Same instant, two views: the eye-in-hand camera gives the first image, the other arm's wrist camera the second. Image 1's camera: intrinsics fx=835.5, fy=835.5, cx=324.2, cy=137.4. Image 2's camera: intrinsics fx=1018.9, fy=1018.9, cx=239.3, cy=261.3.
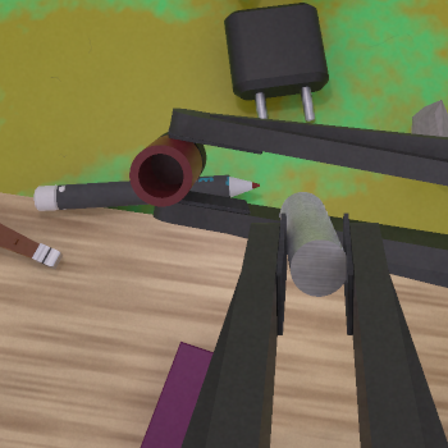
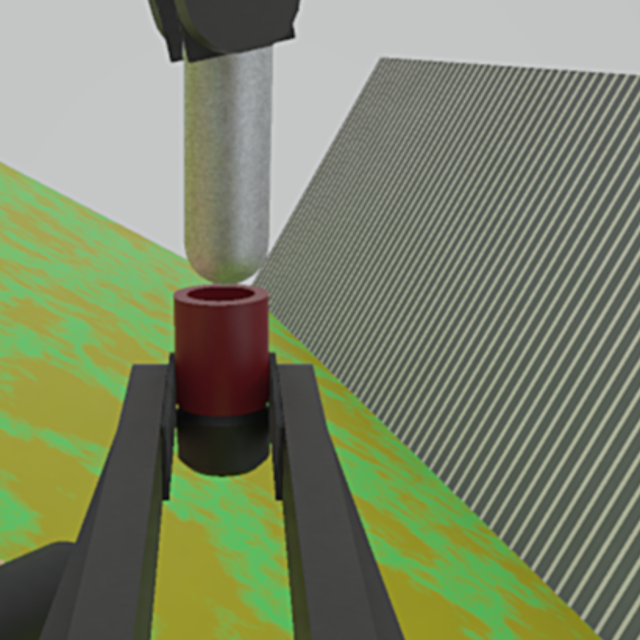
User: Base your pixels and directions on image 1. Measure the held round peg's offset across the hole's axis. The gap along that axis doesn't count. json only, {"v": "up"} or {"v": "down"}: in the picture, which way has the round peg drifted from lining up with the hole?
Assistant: {"v": "down"}
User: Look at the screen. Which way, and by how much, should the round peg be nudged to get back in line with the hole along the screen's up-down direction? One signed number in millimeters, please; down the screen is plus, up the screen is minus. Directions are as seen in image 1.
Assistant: -5.3 mm
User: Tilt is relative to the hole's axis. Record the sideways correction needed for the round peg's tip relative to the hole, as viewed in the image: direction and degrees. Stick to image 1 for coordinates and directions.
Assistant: Right, 4.9°
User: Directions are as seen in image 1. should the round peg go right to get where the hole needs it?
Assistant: no
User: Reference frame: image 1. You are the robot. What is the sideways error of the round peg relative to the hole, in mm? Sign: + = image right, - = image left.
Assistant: +28.8 mm
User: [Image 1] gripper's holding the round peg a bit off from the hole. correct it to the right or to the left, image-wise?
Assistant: to the left
